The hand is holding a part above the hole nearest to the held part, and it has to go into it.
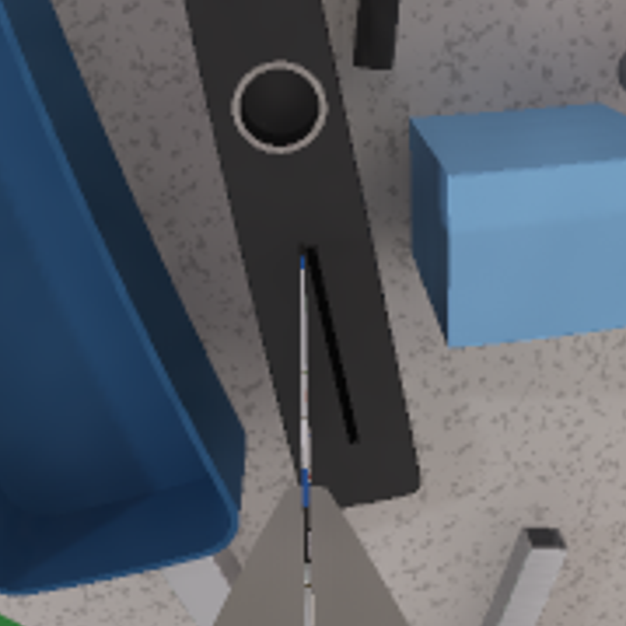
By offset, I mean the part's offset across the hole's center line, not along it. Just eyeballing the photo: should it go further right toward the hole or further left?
It should go further right.
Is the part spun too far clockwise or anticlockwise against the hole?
clockwise
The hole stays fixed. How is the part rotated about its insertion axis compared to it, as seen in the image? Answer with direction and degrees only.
clockwise 10.1 degrees
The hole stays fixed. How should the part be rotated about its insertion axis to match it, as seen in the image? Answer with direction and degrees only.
counterclockwise 10.1 degrees
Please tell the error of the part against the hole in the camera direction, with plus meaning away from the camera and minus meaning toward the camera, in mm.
-1.9 mm
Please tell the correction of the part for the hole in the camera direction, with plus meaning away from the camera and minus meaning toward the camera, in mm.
+1.9 mm
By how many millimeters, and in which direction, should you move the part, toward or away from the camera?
1.9 mm away from the camera
